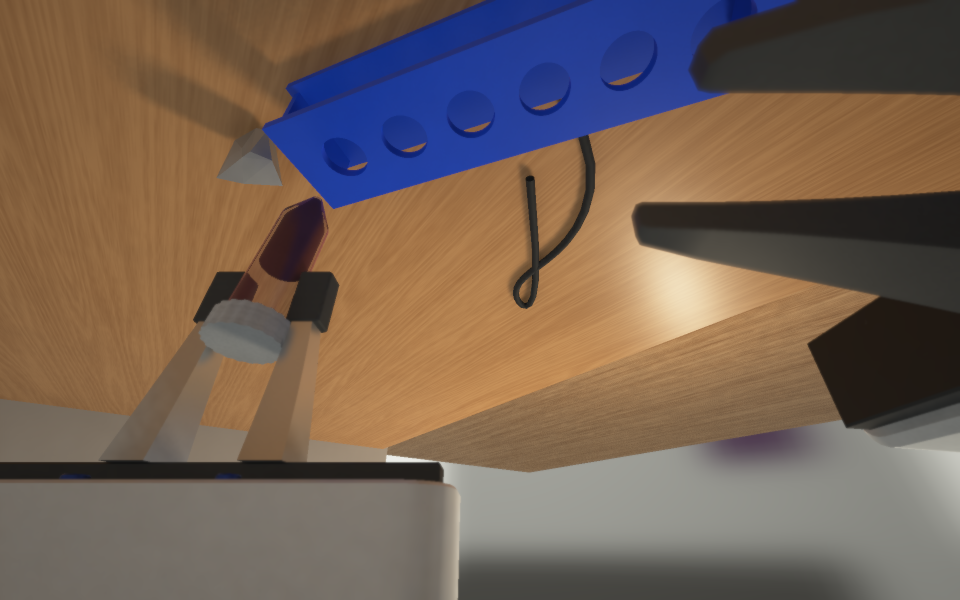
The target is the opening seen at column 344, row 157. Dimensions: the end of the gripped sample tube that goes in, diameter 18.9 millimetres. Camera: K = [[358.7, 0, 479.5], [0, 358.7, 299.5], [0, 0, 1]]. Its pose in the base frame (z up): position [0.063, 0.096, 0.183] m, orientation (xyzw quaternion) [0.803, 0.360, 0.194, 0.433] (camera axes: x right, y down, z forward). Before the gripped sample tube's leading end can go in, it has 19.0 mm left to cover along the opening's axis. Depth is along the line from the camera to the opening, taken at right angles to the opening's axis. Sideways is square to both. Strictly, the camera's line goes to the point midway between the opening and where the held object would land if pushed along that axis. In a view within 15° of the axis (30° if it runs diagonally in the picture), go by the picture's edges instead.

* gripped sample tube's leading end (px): (317, 200)
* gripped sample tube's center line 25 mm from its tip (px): (298, 237)
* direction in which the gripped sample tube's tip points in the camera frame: [0.01, -0.76, 0.65]
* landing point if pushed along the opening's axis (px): (327, 173)

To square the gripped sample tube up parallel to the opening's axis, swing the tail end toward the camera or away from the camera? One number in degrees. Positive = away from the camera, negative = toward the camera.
6

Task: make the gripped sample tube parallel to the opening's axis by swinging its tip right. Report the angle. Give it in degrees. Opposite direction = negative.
-4

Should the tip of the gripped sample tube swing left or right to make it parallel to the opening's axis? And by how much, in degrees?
4 deg left

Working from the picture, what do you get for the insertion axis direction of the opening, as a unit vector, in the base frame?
[0.00, 0.00, -1.00]

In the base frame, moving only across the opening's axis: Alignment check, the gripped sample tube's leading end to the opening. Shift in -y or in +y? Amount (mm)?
13.8 mm +y

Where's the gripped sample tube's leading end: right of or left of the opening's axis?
left

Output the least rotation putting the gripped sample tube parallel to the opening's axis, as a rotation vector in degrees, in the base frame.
[4, 5, 0]

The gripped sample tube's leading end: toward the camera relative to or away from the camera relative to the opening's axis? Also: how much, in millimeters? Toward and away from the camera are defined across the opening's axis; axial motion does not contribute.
13.0 mm away

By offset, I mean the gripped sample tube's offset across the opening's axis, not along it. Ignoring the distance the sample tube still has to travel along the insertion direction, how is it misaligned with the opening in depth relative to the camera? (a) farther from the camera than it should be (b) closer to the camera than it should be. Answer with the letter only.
a
